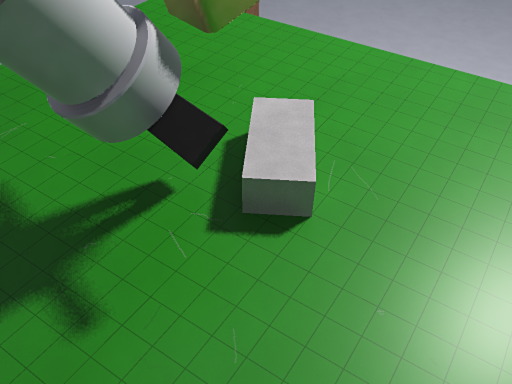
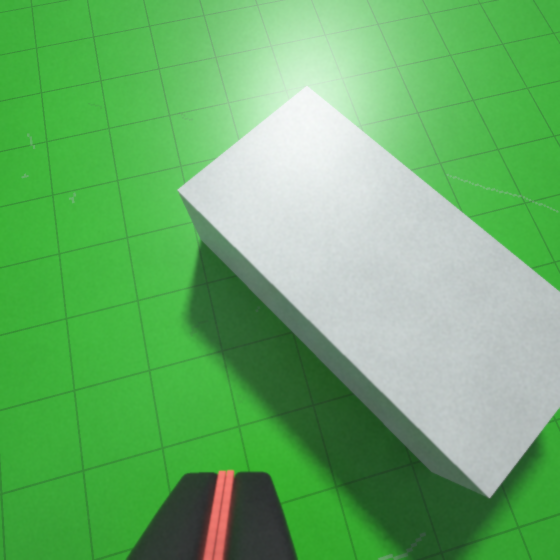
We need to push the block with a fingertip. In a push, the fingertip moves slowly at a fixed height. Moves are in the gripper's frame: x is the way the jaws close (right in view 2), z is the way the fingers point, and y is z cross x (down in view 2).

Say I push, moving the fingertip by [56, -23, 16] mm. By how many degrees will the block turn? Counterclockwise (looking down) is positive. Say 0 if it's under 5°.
33
